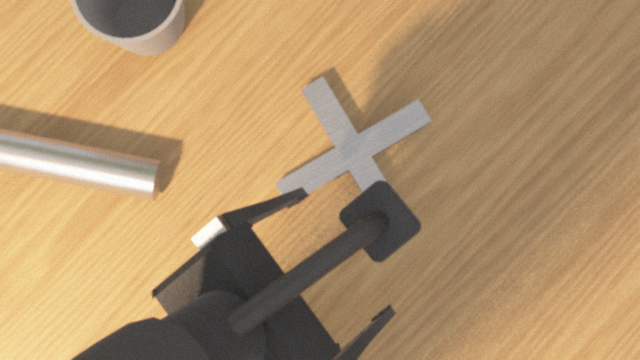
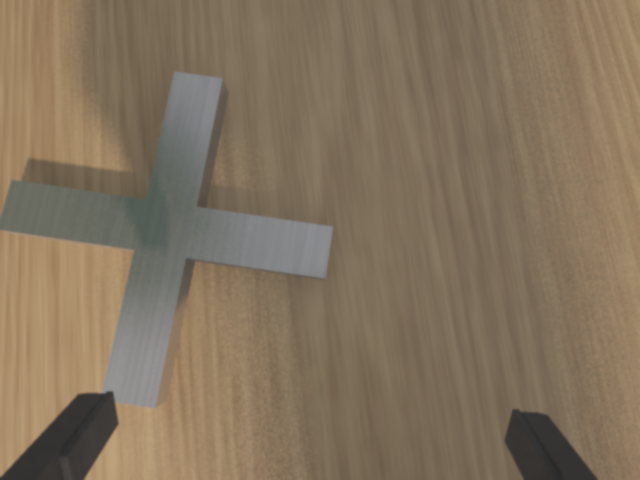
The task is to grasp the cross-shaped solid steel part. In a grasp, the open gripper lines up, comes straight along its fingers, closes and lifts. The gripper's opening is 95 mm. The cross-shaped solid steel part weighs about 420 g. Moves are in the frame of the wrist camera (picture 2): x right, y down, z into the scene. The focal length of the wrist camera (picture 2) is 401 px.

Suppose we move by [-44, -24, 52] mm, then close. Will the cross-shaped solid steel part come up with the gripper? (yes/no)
yes

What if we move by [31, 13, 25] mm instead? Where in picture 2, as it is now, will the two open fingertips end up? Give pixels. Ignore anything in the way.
[259, 415] and [571, 429]

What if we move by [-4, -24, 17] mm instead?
[133, 297] and [465, 312]

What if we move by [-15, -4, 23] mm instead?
[107, 361] and [421, 375]

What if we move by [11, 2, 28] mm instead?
[196, 375] and [498, 388]
